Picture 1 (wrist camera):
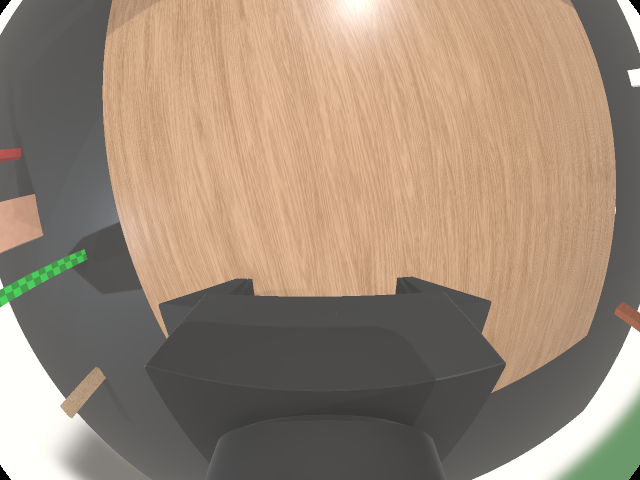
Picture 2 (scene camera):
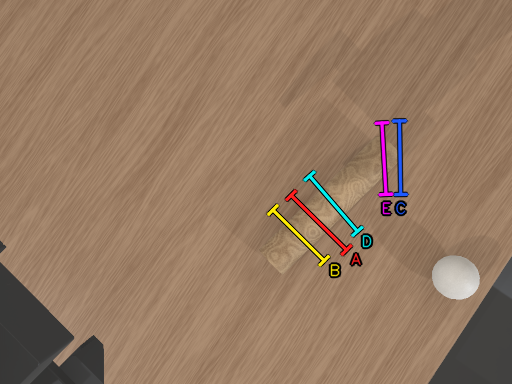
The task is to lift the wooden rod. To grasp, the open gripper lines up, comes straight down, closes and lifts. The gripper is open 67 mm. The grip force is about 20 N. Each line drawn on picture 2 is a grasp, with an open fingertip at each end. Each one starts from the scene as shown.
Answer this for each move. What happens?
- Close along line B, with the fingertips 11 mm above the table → It's held firmly, and lifts cleanly.
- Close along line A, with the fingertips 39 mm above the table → The fingers miss it, and close on air.
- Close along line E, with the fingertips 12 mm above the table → It slips out as the fingers close.
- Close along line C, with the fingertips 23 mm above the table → It slips out as the fingers close.
